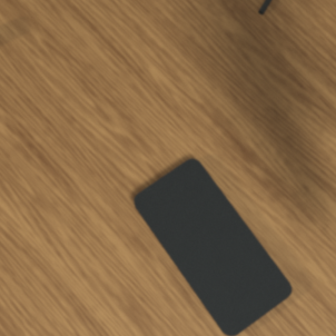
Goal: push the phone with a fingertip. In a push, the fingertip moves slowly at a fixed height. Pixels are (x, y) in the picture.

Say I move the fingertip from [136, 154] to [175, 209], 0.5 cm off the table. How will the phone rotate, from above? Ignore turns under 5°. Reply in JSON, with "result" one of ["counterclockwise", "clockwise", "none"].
{"result": "none"}
